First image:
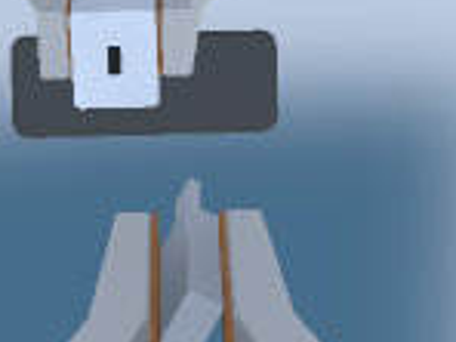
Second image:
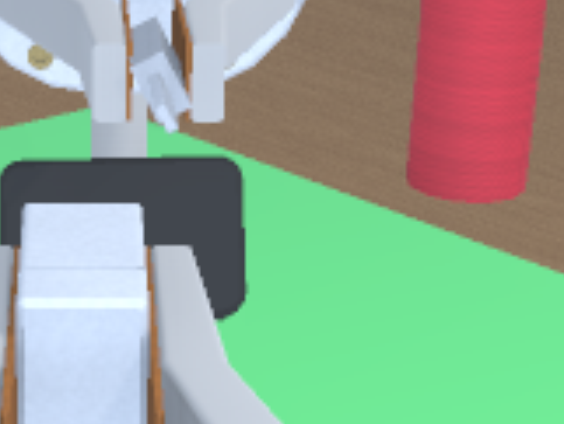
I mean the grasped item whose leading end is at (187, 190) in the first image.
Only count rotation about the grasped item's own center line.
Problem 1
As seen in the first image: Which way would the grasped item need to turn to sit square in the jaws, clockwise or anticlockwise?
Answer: anticlockwise
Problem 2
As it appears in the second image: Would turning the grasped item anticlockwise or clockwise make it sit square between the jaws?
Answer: clockwise
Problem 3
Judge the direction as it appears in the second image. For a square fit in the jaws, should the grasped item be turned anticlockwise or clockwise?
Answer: clockwise
